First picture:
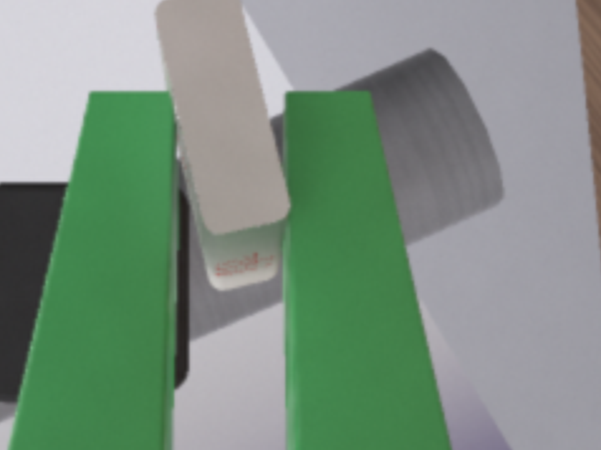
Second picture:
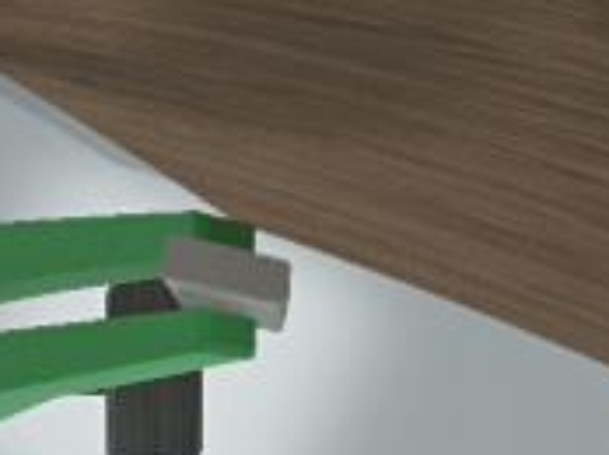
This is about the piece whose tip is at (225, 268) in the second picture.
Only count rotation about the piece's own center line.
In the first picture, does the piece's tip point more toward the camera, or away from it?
Away
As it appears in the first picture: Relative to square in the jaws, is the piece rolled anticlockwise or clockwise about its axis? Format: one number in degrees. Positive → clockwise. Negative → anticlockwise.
-13
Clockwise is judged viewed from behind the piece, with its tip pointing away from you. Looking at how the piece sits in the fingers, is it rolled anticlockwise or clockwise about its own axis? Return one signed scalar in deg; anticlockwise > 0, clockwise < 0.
13
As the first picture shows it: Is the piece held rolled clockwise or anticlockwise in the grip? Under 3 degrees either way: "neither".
Anticlockwise
